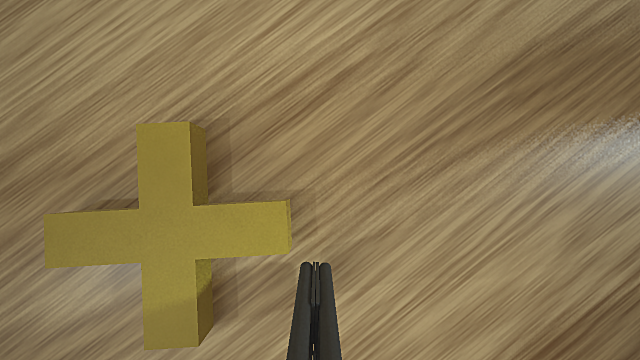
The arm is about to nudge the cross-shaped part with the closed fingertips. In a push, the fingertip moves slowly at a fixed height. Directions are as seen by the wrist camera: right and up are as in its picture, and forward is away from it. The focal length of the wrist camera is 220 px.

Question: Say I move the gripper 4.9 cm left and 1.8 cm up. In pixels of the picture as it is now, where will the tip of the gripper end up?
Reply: (215, 249)

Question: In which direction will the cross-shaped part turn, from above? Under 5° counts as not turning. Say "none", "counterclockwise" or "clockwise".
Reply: counterclockwise

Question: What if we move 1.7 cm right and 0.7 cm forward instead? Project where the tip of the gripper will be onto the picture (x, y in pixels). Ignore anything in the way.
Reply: (348, 278)

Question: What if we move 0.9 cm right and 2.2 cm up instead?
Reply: (334, 239)

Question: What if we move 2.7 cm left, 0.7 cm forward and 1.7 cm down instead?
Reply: (264, 311)
